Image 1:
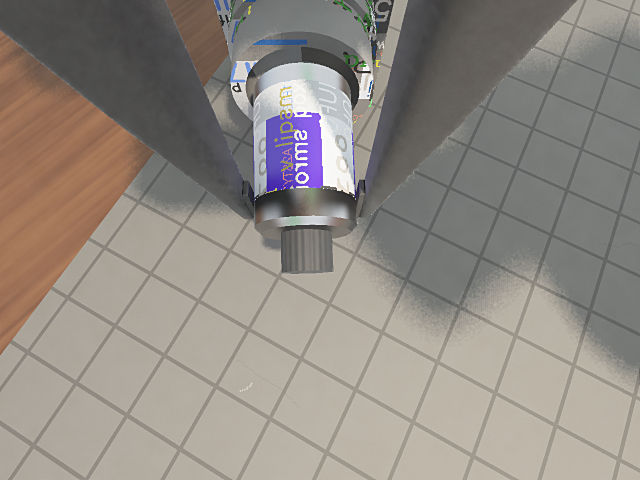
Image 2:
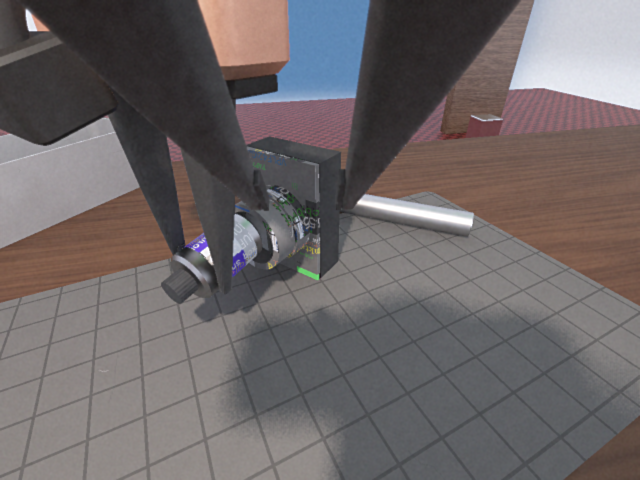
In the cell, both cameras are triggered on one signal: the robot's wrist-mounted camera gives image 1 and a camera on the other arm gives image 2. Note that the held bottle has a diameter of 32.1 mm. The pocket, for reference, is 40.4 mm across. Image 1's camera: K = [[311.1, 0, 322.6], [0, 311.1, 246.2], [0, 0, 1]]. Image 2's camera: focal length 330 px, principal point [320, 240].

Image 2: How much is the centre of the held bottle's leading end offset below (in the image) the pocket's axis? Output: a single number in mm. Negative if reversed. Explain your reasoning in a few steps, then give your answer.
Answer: Leading end at [245, 232], pocket at [251, 238]
Gap along the axis ≈ 4.0 mm
Pushed straight in, it lands at [249, 230]
Its miss has a component of 7.5 px toward the top of the picture
Scale that way ≈ 1.48 px/mm
Offset = 7.5 / 1.48 = 5.1 mm
Final answer: -5.1
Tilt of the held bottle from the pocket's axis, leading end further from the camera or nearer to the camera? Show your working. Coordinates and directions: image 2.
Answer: Leading end at [245, 232]
50 mm back along its center line: [186, 281]
If it were straight, that would be at [181, 272]
The difference has a component of 2.1 px further from the camera
At about 0.69 px/mm, that's 2.1 / 0.69 = 3.0 mm
Its back end leans asin(3.0 / 50) = 3° that way, so its leading end points nearer to the camera
Final answer: Nearer
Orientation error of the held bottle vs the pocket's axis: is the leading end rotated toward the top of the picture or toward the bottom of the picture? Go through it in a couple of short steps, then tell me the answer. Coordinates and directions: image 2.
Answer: Leading end at [245, 232]
50 mm back along its center line: [186, 281]
If it were straight, that would be at [181, 272]
The difference has a component of 9.5 px toward the bottom of the picture
At about 1.77 px/mm, that's 9.5 / 1.77 = 5.4 mm
Its back end leans asin(5.4 / 50) = 6° that way, so its leading end points toward the top of the picture
Final answer: Up
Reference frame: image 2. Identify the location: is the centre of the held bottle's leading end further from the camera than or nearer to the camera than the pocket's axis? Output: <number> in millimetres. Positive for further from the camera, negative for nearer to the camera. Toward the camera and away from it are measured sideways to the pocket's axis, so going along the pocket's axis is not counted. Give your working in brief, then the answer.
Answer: Image 2: leading end at [245, 232], pocket at [251, 238]
Image 1: leading end at [302, 91], pocket at [303, 96]
Let g be the gap along the axis, d the offset away from image 2's camera, and s the offset downward in image 2
s ≈ -5.0 mm
In image 2 it looks 0.9 mm out along the axis: 0.83 g + 0.55 d + 0.01 s = 0.9
In image 1 it looks -0.3 mm across the axis (right is positive): -0.73 d + 0.68 s = -0.3
Solving: g = 4.0 mm, d = -4.2 mm
Final answer: -4.2
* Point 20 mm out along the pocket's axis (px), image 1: [303, 145]
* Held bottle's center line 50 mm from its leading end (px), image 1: [306, 238]
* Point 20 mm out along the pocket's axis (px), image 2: [229, 252]
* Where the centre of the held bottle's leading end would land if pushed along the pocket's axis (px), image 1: [302, 81]
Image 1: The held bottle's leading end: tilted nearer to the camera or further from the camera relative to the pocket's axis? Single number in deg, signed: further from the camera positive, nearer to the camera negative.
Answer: -7
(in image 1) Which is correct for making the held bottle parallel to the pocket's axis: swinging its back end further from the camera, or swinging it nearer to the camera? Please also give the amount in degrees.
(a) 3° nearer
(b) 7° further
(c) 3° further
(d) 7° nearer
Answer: d
